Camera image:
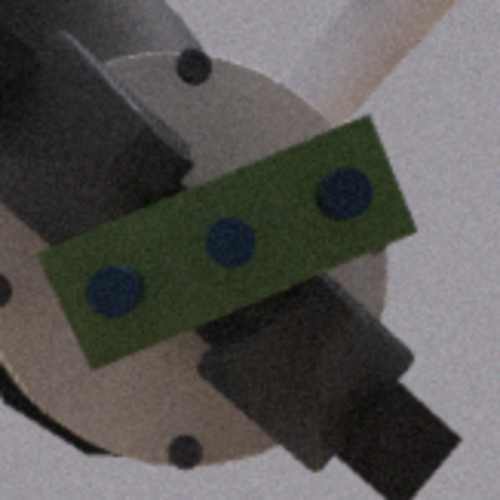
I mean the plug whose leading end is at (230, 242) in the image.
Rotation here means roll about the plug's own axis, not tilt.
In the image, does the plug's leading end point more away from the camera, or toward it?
Toward
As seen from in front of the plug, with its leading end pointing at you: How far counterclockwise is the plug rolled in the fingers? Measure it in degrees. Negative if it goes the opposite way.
-25
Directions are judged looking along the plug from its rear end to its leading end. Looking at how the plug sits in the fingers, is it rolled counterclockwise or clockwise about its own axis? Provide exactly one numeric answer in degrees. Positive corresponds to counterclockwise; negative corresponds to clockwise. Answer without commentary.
25
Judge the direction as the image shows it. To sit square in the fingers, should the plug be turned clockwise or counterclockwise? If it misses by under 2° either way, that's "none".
Counterclockwise
